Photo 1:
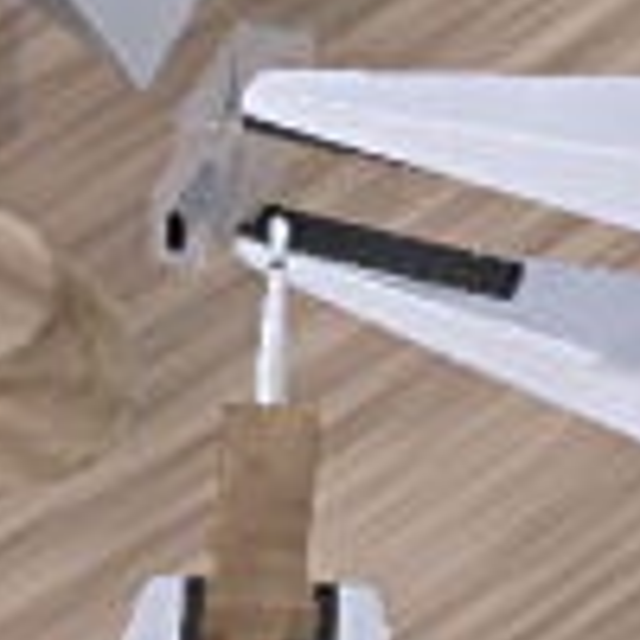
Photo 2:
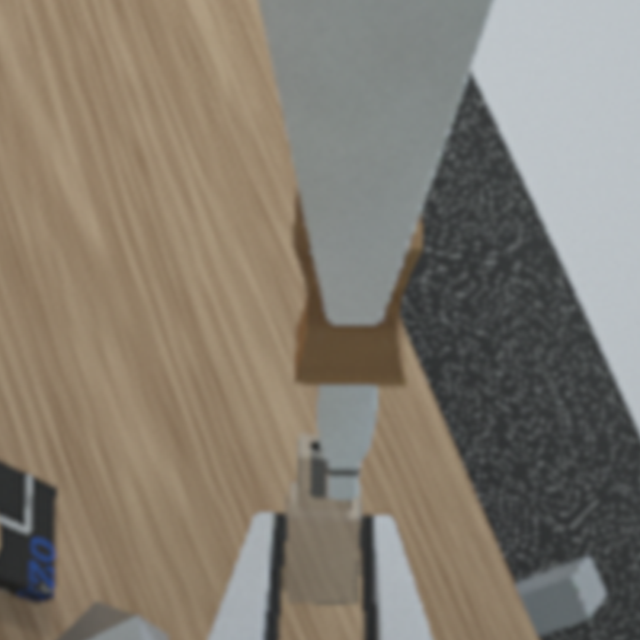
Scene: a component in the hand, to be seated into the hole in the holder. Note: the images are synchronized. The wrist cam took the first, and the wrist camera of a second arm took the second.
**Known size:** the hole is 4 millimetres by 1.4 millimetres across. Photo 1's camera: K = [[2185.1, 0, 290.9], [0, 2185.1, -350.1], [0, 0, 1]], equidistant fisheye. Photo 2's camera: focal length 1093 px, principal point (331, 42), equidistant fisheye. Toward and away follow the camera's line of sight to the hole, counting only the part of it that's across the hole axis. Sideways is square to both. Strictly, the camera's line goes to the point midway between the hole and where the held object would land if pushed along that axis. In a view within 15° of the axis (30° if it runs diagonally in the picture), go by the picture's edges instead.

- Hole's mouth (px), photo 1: (175, 232)
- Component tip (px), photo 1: (279, 236)
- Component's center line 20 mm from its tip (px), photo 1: (271, 382)
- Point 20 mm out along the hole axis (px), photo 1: (91, 365)
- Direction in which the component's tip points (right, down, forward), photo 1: [0.02, -0.33, 0.95]
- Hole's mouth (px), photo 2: (325, 446)
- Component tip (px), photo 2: (341, 495)
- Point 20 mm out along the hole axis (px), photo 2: (328, 325)
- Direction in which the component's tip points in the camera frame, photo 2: [-0.02, 0.79, 0.61]
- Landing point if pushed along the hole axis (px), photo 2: (341, 497)
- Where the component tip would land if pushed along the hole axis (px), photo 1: (280, 234)
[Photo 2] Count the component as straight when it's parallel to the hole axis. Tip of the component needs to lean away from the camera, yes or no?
No
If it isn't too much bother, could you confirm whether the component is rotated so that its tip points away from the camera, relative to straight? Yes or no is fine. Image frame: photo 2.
Yes
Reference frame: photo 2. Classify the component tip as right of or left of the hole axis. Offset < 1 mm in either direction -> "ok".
Right
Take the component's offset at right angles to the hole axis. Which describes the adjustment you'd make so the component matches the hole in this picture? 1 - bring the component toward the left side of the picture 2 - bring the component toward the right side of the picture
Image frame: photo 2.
1
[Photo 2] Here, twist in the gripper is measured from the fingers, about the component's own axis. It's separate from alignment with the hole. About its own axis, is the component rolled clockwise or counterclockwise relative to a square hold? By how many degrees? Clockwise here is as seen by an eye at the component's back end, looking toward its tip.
Can't tell exactly from this view: probably between 30 degrees clockwise and 5 degrees counterclockwise. I'd look again from closer, or from another side.
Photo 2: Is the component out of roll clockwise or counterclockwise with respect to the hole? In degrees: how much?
Hard to tell from this view: somewhere between 6 degrees clockwise and 29 degrees counterclockwise. I'd look again from closer, or from another side.
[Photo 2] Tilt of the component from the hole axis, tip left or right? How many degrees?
0 degrees
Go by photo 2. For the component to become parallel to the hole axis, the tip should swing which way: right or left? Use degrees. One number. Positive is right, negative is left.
0
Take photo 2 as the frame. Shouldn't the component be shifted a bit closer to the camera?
No
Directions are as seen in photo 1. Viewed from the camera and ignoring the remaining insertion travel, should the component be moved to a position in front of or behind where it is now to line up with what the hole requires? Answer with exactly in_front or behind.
behind
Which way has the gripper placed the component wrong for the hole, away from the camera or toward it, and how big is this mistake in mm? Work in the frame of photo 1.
Toward the camera, 5.5 mm.
